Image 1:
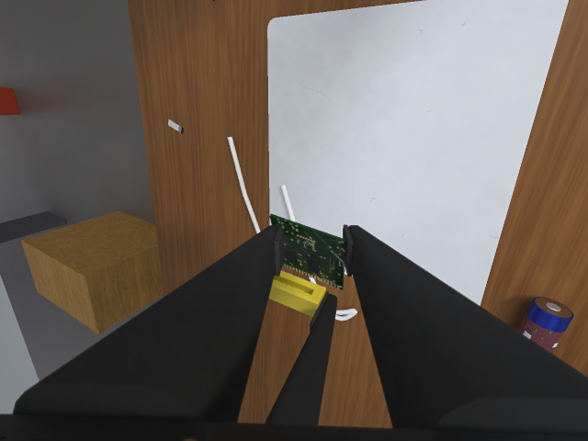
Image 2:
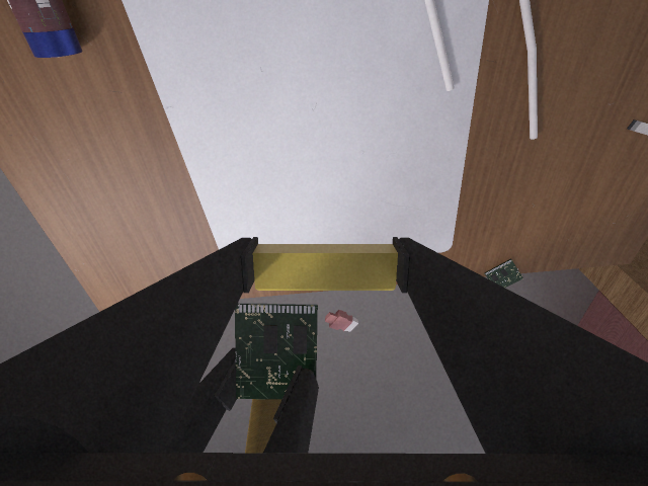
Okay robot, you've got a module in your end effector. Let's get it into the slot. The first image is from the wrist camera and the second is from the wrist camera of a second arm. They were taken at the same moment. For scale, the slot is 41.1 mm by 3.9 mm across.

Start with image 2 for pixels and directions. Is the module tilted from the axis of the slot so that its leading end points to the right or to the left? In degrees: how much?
right, 2°
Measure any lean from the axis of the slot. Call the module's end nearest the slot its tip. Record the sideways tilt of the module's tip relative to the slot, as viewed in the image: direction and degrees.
Right, 2°
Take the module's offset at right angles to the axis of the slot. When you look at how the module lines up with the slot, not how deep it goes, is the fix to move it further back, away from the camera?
No
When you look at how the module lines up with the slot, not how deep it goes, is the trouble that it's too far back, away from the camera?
Yes
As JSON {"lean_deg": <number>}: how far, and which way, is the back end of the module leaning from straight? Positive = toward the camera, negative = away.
{"lean_deg": 9}
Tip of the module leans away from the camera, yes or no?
Yes
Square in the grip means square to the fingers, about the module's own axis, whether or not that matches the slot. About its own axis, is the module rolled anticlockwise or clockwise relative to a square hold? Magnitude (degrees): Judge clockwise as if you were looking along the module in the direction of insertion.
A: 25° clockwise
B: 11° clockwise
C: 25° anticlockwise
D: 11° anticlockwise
A
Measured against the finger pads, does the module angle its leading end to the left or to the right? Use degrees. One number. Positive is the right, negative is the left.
-3
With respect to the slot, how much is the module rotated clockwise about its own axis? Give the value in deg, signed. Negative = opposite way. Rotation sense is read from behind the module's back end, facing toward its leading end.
+1
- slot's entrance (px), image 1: (282, 280)
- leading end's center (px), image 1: (311, 276)
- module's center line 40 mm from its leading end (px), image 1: (307, 237)
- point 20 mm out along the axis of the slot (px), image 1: (280, 259)
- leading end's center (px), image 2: (276, 304)
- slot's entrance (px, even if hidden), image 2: (315, 286)
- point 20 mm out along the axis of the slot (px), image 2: (315, 325)
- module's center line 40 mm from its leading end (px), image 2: (276, 383)
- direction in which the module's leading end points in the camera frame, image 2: [0.02, -0.99, -0.15]
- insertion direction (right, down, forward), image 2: [0.00, -0.95, -0.31]
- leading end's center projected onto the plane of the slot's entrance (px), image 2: (275, 283)
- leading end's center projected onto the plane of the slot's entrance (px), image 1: (311, 287)
